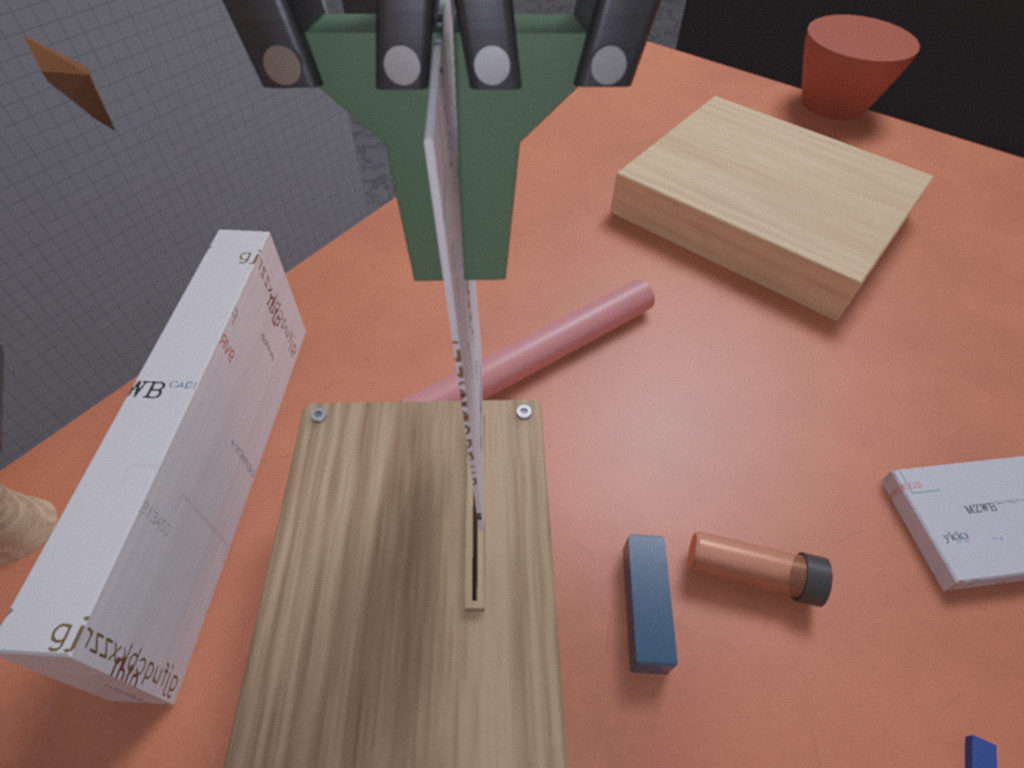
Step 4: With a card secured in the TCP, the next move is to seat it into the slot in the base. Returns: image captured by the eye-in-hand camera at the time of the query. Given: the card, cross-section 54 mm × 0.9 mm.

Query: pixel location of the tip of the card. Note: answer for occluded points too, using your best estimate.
(480, 427)

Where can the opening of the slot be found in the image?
(475, 497)

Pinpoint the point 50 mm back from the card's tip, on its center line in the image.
(462, 258)

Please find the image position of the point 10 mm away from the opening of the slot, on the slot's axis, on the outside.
(474, 479)

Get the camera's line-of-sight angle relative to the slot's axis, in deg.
27 degrees

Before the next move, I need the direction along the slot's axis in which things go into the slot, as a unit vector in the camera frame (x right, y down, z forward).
[-0.02, 0.61, 0.79]

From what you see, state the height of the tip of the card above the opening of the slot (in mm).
25.0 mm

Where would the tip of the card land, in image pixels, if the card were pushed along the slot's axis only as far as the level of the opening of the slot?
(482, 478)

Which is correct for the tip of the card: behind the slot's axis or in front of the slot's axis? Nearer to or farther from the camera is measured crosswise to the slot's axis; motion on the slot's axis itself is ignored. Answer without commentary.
behind

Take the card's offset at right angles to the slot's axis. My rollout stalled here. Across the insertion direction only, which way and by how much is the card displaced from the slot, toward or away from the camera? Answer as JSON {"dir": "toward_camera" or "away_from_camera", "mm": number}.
{"dir": "away_from_camera", "mm": 5.6}

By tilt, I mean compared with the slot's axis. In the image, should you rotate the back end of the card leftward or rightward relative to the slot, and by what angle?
Rightward, 2°

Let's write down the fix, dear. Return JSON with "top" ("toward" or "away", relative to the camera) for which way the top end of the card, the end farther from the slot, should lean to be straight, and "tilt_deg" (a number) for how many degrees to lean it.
{"top": "toward", "tilt_deg": 3}

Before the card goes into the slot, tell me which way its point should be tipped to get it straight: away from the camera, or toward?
Away

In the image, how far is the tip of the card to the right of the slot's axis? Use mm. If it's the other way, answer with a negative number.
2.1

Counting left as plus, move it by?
2.1 mm

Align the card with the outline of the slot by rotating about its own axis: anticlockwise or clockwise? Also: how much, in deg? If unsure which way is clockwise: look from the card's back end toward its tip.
clockwise, 1 degree
